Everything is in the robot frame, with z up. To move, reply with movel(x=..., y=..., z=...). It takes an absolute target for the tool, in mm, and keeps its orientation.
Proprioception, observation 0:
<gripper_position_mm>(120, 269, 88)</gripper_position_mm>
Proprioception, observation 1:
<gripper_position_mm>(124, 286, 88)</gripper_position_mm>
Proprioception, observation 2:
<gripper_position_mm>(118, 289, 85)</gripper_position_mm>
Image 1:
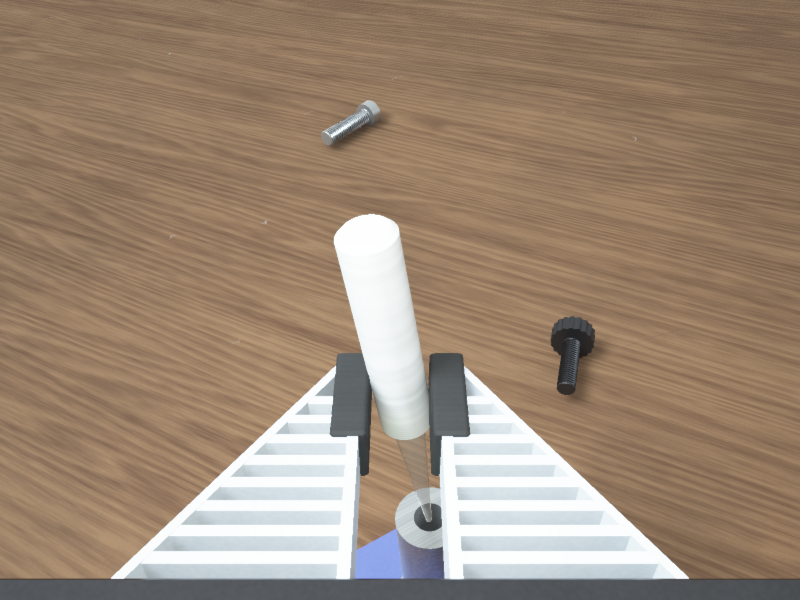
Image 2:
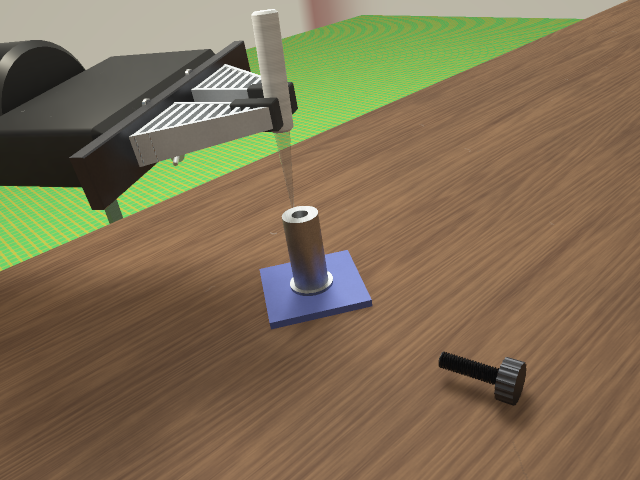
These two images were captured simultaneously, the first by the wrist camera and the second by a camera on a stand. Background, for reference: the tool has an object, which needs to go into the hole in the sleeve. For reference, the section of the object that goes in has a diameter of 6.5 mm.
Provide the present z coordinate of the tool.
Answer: 85
